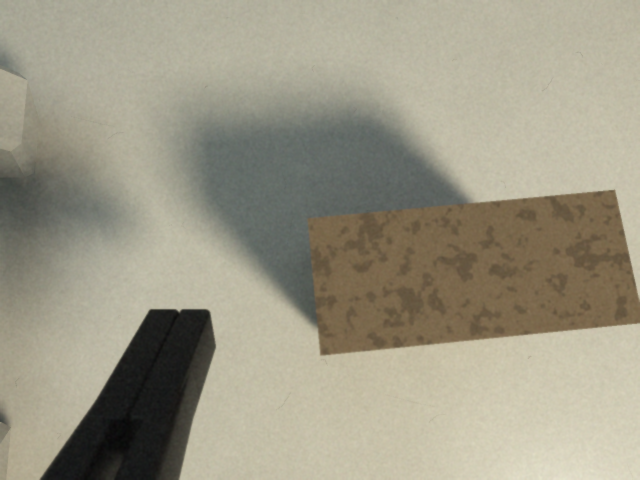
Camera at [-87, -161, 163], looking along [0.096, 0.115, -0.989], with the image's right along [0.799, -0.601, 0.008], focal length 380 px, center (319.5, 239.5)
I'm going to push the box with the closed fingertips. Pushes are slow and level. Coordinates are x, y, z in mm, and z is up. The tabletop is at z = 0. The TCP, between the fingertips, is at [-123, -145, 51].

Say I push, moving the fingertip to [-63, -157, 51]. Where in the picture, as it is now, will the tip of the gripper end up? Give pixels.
[374, 236]

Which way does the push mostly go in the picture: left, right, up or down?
right

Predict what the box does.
It slides, and turns clockwise by about 5° (seen from above).

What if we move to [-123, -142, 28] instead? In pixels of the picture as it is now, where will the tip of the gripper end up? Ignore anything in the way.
[201, 316]

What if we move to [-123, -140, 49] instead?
[176, 314]

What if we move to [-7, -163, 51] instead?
[527, 144]

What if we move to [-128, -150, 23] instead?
[206, 341]
